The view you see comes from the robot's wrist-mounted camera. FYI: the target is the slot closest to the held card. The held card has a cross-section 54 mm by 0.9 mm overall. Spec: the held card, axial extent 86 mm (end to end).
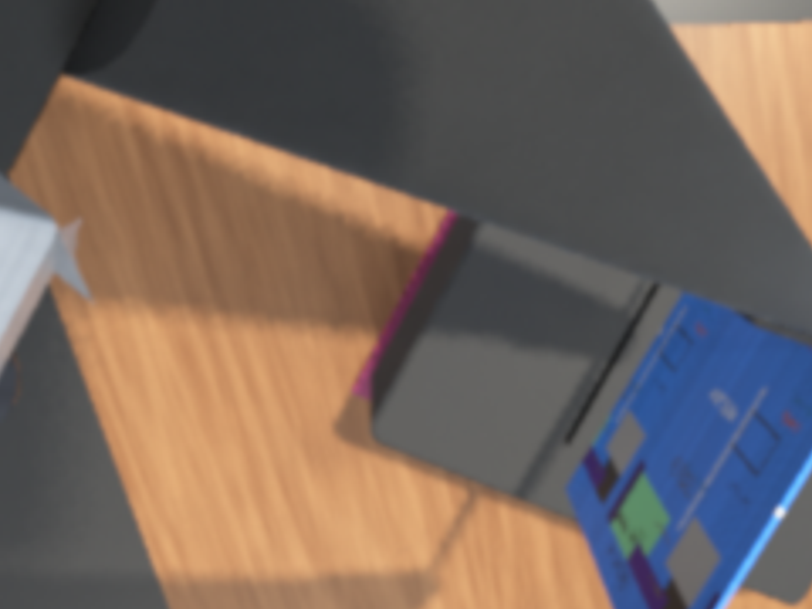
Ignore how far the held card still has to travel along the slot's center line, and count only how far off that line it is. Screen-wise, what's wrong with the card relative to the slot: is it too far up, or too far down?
It's too far up on the screen.
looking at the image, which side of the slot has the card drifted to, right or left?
left
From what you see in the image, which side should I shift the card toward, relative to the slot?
The right
